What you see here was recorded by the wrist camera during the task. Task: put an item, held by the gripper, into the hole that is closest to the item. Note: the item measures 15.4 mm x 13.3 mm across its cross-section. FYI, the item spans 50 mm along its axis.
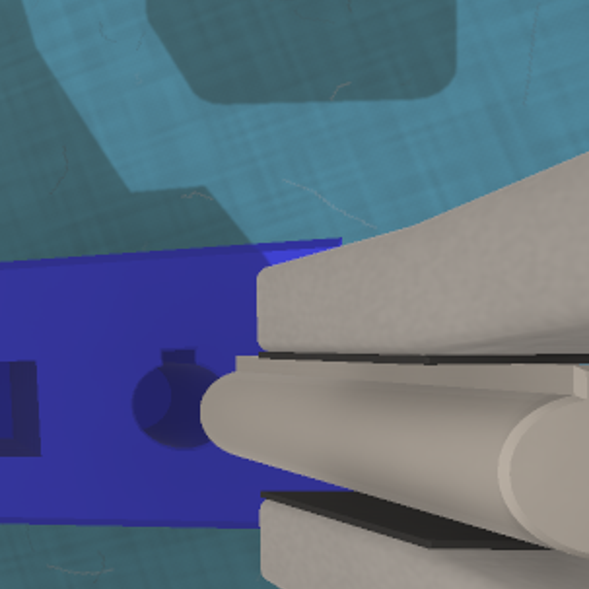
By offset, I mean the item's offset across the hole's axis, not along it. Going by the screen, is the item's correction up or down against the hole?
The correction is down on the screen.
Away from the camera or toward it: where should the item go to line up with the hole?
Toward it
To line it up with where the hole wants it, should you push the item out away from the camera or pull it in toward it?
Pull in
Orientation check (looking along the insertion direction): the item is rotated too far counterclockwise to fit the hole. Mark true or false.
False
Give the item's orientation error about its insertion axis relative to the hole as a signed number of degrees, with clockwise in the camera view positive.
2.1°
